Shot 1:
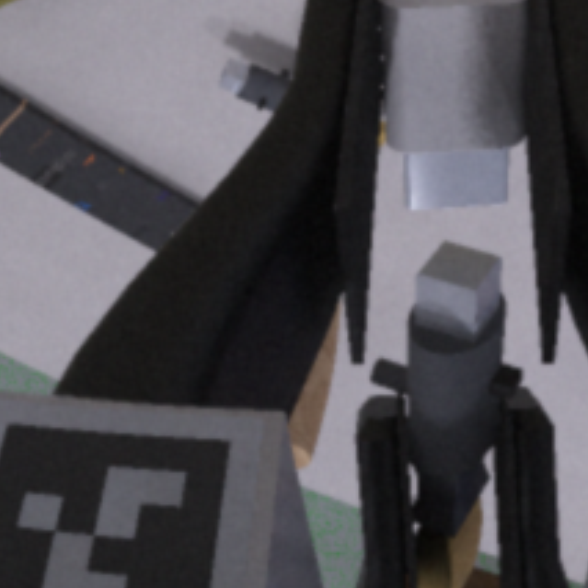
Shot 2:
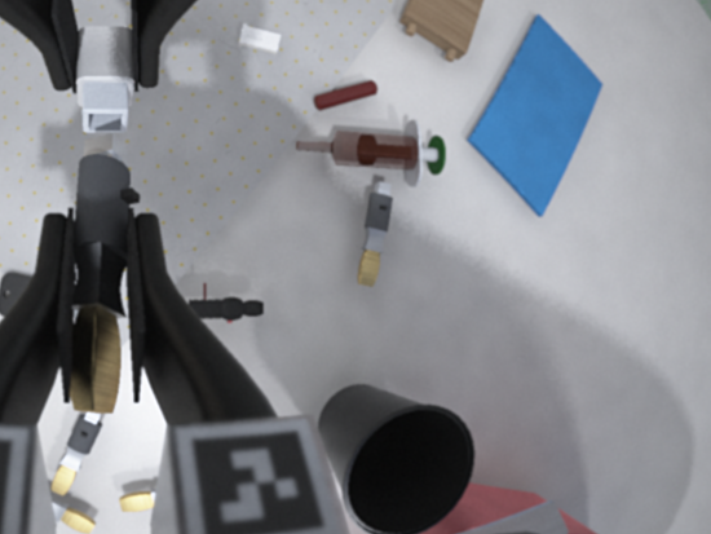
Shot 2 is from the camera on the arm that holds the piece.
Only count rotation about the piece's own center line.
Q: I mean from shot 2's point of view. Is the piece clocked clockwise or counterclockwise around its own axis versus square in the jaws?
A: counterclockwise
